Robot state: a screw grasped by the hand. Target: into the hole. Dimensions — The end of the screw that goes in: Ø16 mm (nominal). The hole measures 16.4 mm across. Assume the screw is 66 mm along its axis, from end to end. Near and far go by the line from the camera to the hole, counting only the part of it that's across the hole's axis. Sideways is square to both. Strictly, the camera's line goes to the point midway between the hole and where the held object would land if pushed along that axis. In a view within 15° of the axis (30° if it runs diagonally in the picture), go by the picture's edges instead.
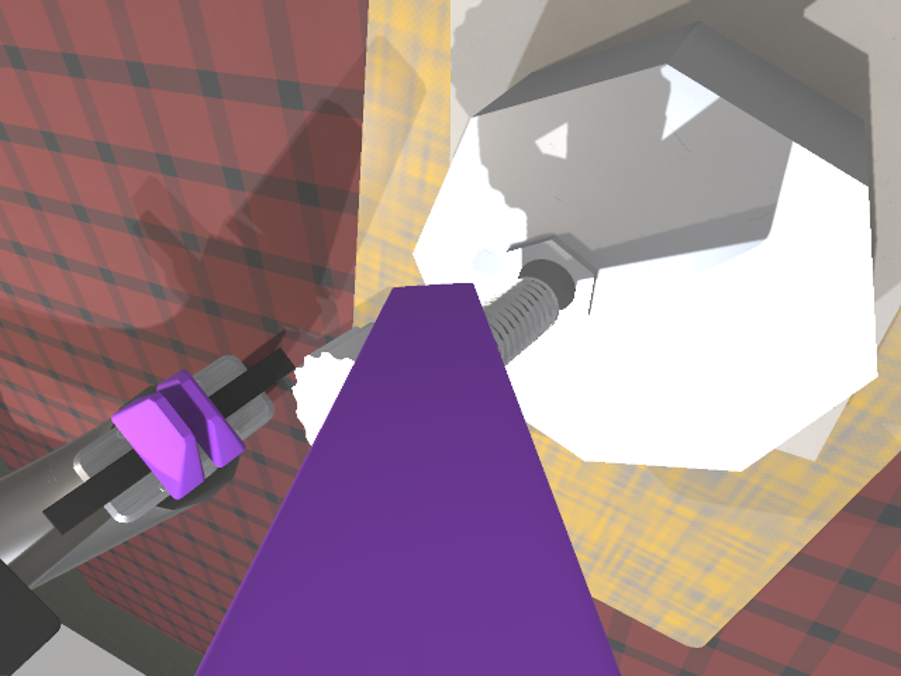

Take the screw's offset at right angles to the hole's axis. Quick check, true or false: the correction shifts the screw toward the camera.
True

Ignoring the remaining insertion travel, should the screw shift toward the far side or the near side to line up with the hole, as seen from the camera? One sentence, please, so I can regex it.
It should shift toward the near side.

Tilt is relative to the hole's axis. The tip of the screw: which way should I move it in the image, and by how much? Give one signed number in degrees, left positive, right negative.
12°
